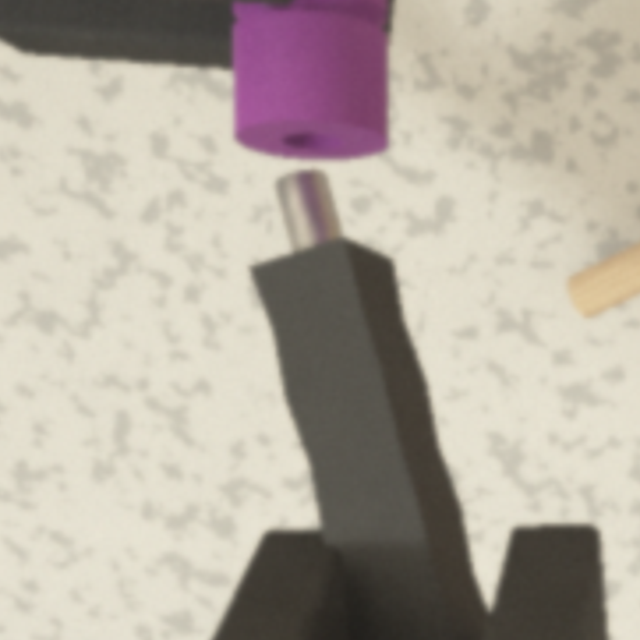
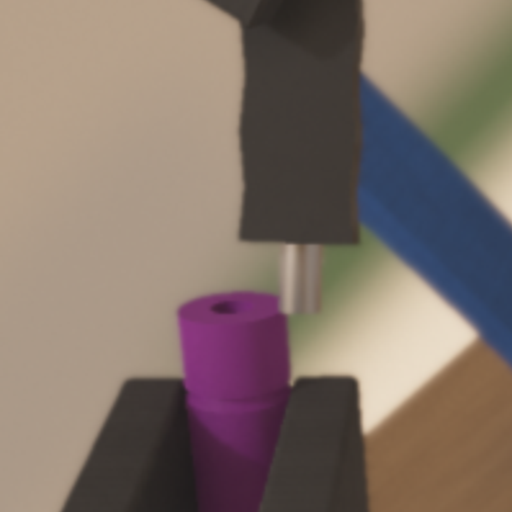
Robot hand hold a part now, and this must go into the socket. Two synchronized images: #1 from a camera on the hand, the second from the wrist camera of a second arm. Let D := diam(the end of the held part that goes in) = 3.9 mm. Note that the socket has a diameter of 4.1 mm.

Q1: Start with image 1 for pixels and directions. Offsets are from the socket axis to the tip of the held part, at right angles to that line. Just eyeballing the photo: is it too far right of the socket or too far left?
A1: It's too far left.
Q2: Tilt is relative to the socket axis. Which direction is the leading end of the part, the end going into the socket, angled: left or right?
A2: left
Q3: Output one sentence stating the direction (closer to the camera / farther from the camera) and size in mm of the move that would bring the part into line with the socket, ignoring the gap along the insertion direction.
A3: Move it 7.9 mm closer to the camera.
